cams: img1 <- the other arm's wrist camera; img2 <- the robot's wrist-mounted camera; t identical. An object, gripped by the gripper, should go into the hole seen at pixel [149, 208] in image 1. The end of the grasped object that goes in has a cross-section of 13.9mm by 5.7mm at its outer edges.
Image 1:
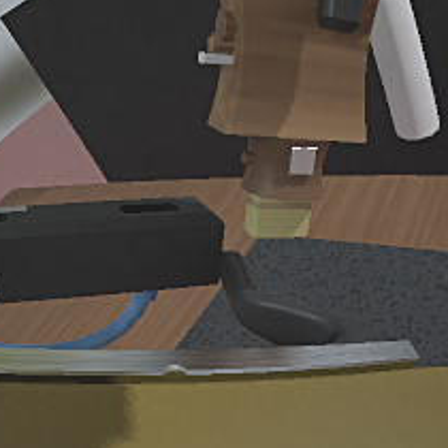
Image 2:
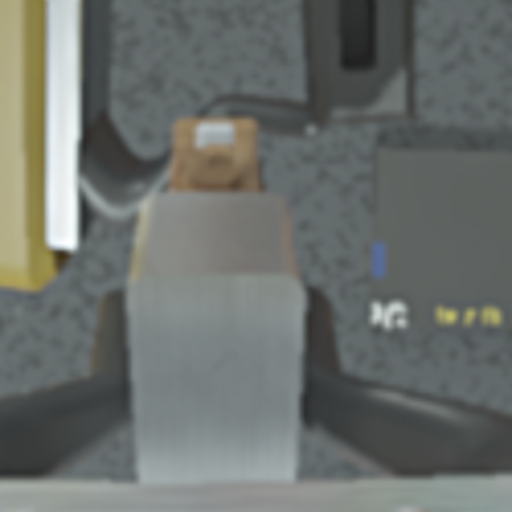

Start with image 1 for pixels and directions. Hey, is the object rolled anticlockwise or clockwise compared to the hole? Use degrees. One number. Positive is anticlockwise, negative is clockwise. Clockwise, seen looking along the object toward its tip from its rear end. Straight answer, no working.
-5
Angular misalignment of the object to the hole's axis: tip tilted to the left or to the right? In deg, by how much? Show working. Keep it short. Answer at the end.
Tip at (275, 232)
30 mm back along its center line: (292, 95)
If it were straight, that would be at (289, 95)
The difference has a component of 3.5 px to the right
At about 4.78 px/mm, that's 3.5 / 4.78 = 0.7 mm
Its rear end leans asin(0.7 / 30) = 1° that way, so its tip points to the left
Answer: 1 deg left
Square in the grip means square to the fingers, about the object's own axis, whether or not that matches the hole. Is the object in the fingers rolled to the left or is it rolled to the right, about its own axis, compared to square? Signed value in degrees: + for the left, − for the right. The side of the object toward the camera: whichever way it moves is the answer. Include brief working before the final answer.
Across its tip, its midline runs from (248, 233) to (301, 232)
Square in the fingers, that would run from (248, 233) to (301, 232)
So it's rolled about 0°
Answer: 0
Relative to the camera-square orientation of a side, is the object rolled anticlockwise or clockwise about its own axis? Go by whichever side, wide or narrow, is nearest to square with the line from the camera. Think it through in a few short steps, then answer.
Across its tip, its midline runs from (248, 233) to (301, 232)
Square to the camera, that would run from (246, 227) to (304, 237)
So it's rolled about 27° anticlockwise
Answer: Anticlockwise
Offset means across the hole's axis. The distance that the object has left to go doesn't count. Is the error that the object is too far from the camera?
No
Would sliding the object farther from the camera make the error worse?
No
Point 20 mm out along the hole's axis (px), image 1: (151, 128)
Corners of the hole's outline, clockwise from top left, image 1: (118, 205), (172, 202), (181, 210), (123, 213)
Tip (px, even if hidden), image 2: (216, 165)
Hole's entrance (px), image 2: (357, 29)
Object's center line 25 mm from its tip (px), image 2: (216, 230)
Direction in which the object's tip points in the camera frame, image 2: [-0.02, -0.52, 0.85]
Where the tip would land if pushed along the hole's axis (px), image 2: (216, 162)
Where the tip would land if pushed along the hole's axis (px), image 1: (274, 239)
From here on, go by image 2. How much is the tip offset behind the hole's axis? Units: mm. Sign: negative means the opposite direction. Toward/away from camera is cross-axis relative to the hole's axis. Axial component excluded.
+17.4
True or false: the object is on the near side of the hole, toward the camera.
False
